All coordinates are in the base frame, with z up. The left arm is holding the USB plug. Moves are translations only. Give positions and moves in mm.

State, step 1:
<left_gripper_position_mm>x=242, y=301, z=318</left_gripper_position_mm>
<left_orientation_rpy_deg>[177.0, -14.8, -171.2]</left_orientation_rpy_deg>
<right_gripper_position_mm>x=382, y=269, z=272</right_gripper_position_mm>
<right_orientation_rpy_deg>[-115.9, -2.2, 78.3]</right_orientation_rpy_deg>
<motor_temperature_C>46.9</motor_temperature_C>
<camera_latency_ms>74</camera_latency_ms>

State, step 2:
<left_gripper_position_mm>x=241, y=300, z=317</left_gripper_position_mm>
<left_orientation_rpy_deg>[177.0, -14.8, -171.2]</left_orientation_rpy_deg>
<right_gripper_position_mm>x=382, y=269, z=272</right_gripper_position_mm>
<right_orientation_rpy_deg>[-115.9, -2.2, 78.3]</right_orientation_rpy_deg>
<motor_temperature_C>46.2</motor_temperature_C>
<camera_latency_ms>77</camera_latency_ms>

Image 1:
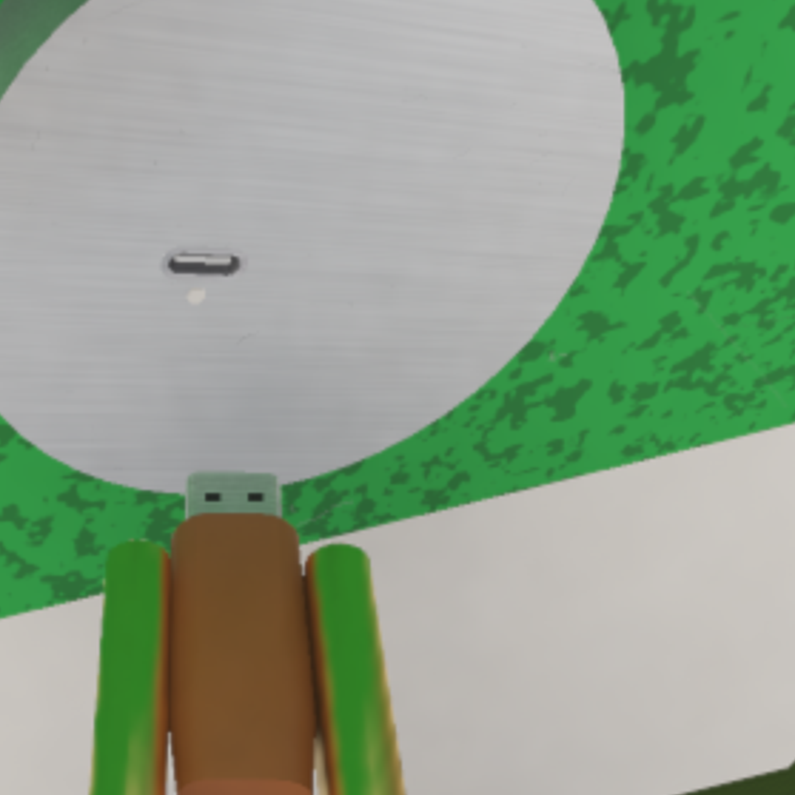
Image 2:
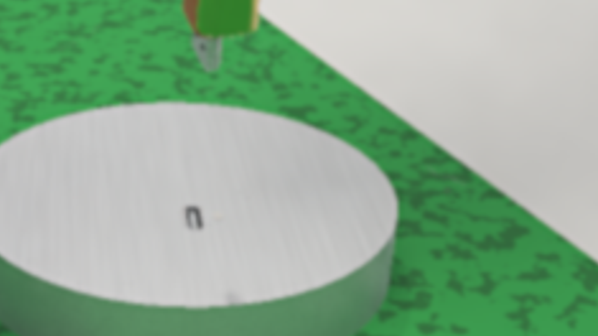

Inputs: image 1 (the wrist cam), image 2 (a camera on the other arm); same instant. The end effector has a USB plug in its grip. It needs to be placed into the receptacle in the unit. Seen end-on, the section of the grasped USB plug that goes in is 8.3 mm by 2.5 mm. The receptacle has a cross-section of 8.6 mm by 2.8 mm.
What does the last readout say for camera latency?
77 ms
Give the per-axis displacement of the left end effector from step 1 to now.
x=-1, y=-1, z=-1
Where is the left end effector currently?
x=241, y=300, z=317
